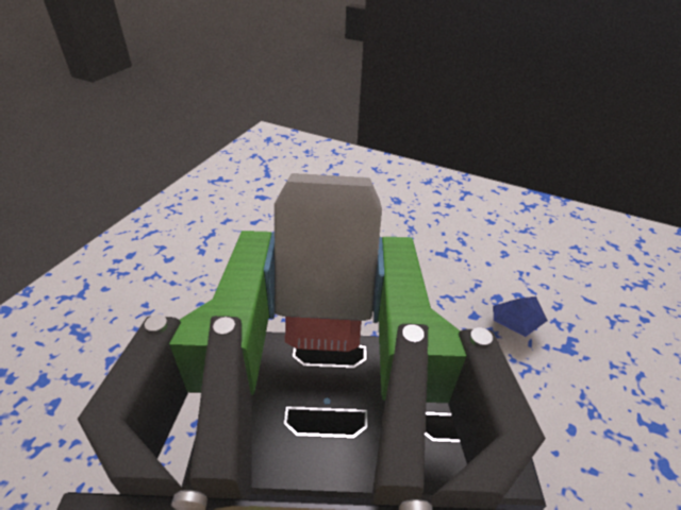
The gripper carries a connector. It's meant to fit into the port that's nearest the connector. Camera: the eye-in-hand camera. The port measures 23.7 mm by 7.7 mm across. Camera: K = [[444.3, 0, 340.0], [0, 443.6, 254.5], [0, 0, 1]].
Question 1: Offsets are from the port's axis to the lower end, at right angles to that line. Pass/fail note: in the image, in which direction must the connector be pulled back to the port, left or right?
Right
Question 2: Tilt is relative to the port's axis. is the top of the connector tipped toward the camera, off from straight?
no
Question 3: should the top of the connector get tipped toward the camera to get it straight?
yes
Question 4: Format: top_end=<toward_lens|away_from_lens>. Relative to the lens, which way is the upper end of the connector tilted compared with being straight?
top_end=away_from_lens
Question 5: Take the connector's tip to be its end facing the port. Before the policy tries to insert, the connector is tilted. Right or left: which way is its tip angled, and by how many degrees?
Left, 2 degrees
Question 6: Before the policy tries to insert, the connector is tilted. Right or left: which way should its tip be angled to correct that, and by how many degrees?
Right, 2 degrees
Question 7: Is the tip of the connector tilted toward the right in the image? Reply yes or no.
no
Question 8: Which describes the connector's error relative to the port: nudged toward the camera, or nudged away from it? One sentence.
It's nudged toward the camera.
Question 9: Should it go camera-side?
No.
